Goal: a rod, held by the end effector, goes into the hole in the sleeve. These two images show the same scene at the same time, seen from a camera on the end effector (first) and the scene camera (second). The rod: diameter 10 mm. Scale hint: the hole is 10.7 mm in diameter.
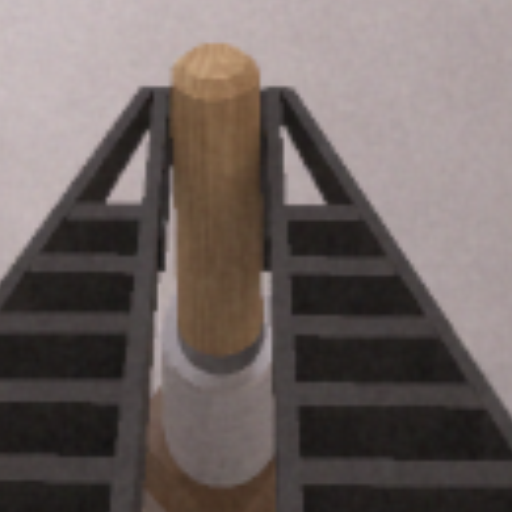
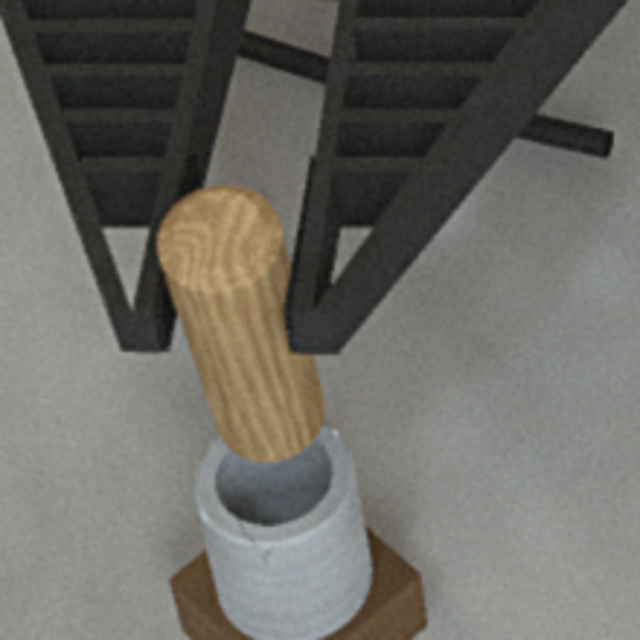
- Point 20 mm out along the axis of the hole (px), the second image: [245, 335]
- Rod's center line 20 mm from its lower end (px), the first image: [217, 171]
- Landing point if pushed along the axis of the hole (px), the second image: [278, 447]
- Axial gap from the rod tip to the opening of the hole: 4 mm

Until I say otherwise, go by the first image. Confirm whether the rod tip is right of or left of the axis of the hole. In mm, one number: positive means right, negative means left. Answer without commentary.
0
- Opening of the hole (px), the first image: [221, 328]
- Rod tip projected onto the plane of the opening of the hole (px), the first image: [220, 355]
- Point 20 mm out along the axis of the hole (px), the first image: [219, 204]
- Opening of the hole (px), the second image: [273, 476]
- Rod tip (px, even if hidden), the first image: [220, 329]

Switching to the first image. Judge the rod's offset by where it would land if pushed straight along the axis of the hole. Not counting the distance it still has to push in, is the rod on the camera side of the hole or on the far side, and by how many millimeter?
On the camera side, 3 mm.

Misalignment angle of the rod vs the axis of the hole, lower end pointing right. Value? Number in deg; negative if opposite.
+1
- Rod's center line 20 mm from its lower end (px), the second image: [241, 311]
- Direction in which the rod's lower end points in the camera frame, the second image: [0.07, 0.59, 0.80]
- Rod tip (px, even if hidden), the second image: [272, 418]

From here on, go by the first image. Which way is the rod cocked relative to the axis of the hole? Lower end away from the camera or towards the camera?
Towards

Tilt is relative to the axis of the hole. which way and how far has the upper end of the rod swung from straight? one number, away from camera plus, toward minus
+11°
